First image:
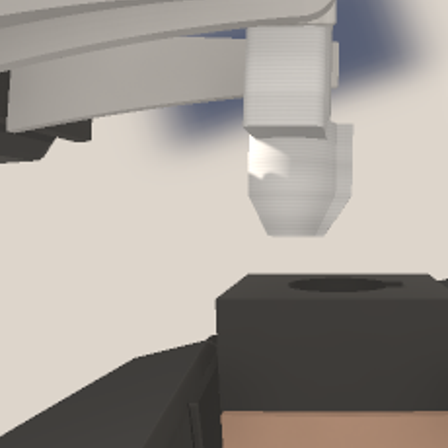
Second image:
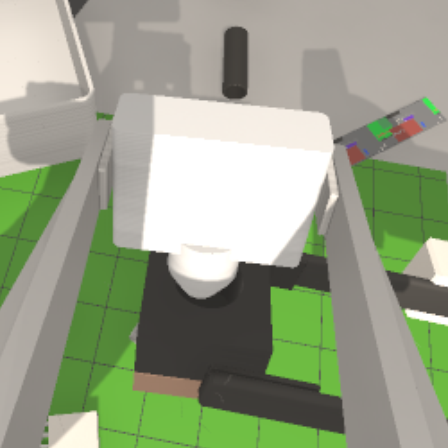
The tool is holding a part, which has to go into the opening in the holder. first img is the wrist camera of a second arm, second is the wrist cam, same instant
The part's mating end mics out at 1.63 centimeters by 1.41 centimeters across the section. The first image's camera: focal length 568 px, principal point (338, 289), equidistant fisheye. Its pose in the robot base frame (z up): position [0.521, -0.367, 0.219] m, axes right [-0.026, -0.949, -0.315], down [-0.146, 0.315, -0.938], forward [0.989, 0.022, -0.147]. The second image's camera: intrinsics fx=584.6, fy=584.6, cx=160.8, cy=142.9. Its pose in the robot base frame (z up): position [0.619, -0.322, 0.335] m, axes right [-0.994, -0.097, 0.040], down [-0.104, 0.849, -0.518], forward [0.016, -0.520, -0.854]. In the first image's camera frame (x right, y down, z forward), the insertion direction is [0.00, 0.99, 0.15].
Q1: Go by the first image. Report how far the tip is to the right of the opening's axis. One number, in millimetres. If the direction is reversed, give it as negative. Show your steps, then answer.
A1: Tip at (291, 235), opening at (338, 284)
Gap along the axis ≈ 7.4 mm
Pushed straight in, it lands at (292, 282)
Its miss has a component of 46.0 px to the left
Scale that way ≈ 6.37 px/mm
Offset = 46.0 / 6.37 = 7.2 mm
Answer: -7.2
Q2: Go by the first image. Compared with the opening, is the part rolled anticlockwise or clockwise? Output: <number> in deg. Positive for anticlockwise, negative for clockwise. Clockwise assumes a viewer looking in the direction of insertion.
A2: -1
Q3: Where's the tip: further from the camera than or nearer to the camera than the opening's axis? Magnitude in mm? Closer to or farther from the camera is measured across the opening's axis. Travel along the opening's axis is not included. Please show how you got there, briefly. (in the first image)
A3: The first image: tip at (291, 235), opening at (338, 284)
The second image: tip at (199, 283), opening at (208, 277)
Let g be the gap along the axis, d the offset away from the first image's camera, and s the offset to the right in the first image
s ≈ -7.2 mm
In the first image it looks 7.6 mm out along the axis: 0.99 g + 0.14 d + 0.01 s = 7.6
In the second image it looks -1.5 mm across the axis (right is positive): -0.99 d - 0.15 s = -1.5
Solving: g = 7.4 mm, d = 2.6 mm
Answer: Further, 2.6 mm
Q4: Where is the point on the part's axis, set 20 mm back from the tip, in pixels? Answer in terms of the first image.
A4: (294, 110)
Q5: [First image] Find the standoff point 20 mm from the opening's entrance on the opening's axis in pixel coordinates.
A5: (338, 154)
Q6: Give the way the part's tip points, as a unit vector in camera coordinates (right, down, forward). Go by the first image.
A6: [-0.02, 0.99, 0.12]
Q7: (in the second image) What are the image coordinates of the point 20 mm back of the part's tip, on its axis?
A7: (209, 216)
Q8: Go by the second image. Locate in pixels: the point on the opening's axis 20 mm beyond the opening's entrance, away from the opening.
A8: (220, 217)
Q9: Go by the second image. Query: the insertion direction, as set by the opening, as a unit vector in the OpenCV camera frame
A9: [-0.07, 0.76, 0.65]
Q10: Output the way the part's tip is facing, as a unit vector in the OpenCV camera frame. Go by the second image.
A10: [-0.05, 0.77, 0.63]
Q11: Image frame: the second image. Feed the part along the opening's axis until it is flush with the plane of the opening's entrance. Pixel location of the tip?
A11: (195, 303)
